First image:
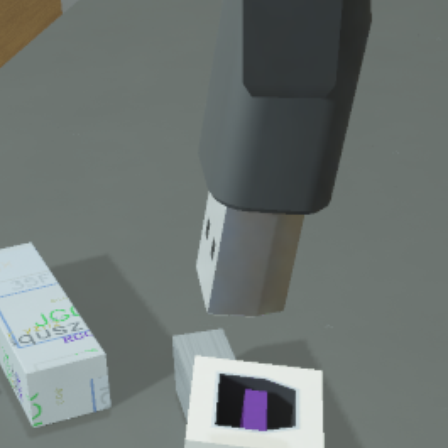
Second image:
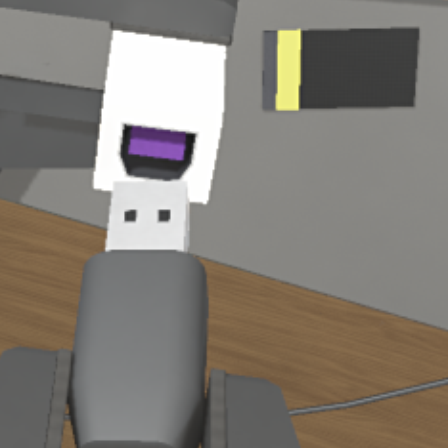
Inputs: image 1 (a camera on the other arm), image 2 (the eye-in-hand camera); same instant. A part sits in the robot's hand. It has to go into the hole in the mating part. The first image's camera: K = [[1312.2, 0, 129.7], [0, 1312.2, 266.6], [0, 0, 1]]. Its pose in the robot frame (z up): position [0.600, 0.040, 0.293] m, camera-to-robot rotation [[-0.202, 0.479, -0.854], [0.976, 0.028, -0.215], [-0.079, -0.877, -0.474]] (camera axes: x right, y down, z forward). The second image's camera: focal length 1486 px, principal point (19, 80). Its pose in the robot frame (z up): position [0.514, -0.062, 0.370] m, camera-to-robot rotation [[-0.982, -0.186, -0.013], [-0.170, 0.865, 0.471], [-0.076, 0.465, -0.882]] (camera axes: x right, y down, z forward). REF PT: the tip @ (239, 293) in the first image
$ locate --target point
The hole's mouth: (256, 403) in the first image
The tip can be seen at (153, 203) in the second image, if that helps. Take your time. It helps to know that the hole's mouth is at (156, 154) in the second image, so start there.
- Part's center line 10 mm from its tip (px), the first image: (257, 200)
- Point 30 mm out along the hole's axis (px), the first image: (297, 126)
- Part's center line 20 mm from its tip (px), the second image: (141, 342)
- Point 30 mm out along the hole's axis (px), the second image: (139, 339)
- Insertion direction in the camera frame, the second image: [0.13, -0.59, 0.80]
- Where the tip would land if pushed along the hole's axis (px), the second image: (159, 134)
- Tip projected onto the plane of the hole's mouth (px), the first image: (225, 399)
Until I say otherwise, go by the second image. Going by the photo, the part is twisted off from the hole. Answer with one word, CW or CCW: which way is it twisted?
CCW
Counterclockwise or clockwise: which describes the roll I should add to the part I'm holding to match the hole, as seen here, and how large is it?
Clockwise, 11°.
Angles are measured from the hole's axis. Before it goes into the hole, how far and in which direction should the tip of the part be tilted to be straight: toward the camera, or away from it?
3° away from the camera
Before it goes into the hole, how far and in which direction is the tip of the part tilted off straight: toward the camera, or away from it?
3° toward the camera
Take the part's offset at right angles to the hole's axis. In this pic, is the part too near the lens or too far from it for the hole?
Too near
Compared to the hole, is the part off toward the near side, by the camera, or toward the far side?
Toward the near side, 3.0 mm.
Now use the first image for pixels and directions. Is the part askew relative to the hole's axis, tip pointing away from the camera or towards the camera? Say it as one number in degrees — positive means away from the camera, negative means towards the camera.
-1
